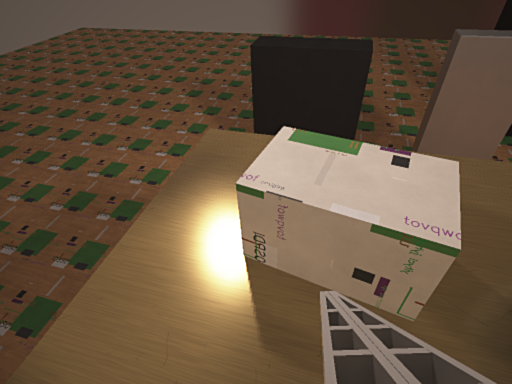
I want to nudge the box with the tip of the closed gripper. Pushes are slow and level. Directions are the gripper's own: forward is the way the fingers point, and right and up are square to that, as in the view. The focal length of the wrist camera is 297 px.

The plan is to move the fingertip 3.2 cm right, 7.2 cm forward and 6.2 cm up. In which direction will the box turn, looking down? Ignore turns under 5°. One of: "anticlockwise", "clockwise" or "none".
none

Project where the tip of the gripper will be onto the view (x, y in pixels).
[344, 182]

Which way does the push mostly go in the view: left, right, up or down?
up

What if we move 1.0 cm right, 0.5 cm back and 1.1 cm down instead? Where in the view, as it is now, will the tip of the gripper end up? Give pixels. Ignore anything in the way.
[350, 325]

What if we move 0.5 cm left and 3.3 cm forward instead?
[307, 281]

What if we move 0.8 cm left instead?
[311, 301]

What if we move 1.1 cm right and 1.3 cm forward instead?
[342, 291]
